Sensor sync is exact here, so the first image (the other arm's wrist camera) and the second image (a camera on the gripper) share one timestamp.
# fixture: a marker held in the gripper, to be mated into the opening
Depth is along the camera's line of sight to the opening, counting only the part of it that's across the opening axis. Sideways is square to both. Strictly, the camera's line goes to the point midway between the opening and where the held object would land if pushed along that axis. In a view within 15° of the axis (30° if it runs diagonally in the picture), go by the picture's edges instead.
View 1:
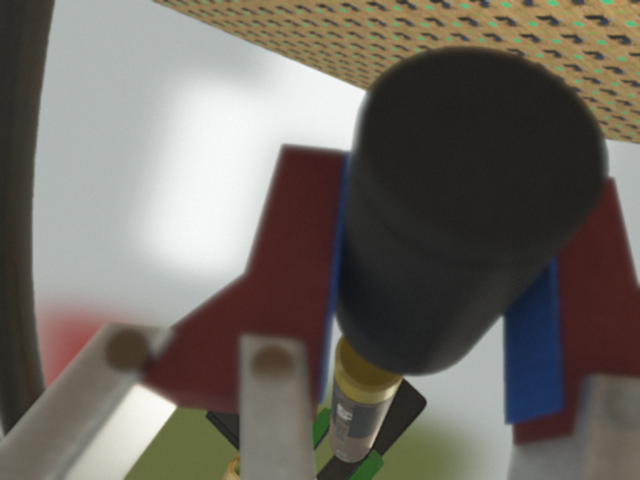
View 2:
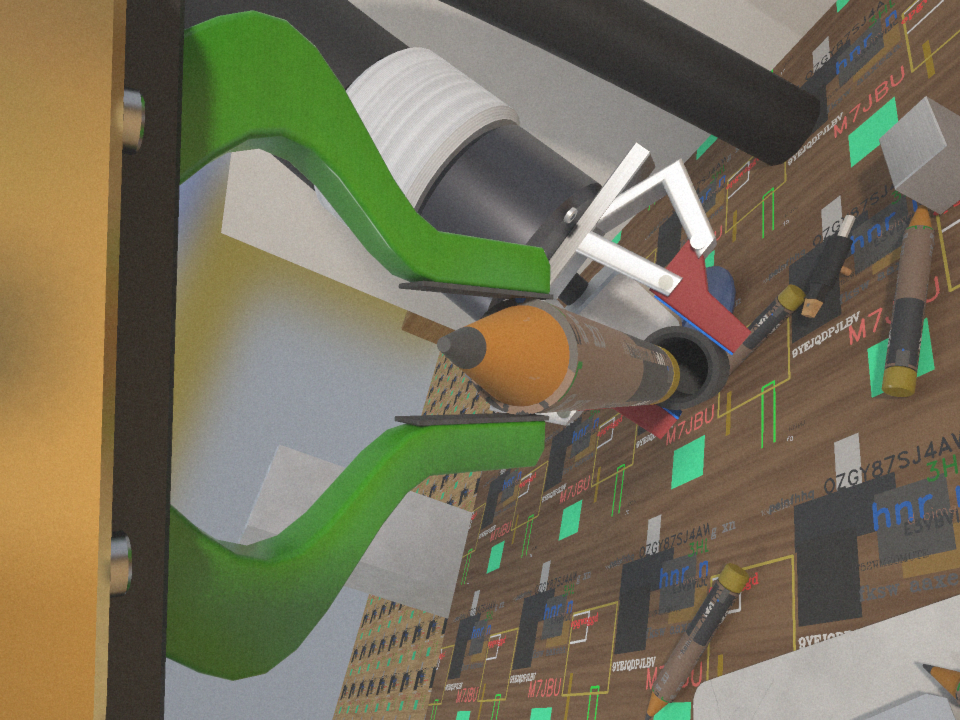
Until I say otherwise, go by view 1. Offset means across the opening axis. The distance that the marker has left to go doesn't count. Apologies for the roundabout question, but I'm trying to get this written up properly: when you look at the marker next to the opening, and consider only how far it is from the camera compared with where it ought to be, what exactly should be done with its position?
Move it farther from the camera
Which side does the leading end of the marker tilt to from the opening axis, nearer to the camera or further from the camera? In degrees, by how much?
Further, 1°
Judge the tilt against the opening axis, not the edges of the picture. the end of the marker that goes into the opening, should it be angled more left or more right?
right
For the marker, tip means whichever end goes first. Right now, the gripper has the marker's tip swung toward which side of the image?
Left
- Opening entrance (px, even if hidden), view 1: (408,301)
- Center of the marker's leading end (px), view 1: (371,354)
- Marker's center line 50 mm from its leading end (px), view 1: (358,409)
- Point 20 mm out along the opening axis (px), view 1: (391,339)
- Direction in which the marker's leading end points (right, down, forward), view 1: [0.00, -0.48, -0.88]
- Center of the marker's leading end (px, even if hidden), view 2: (650,374)
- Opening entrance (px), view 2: (675,367)
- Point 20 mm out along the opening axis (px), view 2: (664,368)
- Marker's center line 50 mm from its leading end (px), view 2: (605,368)
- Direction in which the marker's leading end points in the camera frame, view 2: [0.39, 0.04, 0.92]
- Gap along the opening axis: 29 mm
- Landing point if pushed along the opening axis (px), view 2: (666,373)
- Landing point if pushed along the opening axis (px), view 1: (390,304)
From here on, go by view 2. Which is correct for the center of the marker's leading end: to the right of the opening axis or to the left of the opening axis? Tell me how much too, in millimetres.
Left, 2 mm
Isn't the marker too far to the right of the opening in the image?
No
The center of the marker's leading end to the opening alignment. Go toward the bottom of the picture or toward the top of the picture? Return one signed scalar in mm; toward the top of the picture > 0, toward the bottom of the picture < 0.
+2
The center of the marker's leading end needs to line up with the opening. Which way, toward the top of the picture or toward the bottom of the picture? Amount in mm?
Up, 2 mm
